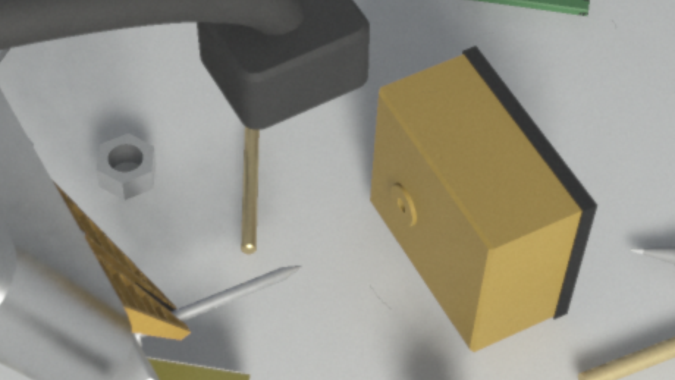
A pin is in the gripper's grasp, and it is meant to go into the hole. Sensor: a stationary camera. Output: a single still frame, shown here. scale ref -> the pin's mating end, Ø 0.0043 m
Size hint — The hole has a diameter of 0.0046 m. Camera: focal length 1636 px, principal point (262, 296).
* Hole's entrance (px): (401, 205)
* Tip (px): (301, 266)
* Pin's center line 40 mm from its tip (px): (187, 312)
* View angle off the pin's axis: 75 degrees
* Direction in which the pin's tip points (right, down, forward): [0.90, -0.37, 0.23]
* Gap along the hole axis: 41 mm
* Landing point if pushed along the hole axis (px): (414, 218)
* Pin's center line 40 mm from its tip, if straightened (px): (188, 314)
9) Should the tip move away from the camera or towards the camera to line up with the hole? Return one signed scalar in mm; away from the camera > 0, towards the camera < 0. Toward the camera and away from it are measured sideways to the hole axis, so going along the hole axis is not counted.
6
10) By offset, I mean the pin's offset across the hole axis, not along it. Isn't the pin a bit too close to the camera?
Yes
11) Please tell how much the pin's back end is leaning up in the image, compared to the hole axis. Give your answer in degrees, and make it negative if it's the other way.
1
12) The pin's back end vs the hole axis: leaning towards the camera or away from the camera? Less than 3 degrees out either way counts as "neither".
neither
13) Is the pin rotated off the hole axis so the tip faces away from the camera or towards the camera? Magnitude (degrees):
Towards, 1 degree
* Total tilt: 1 degree
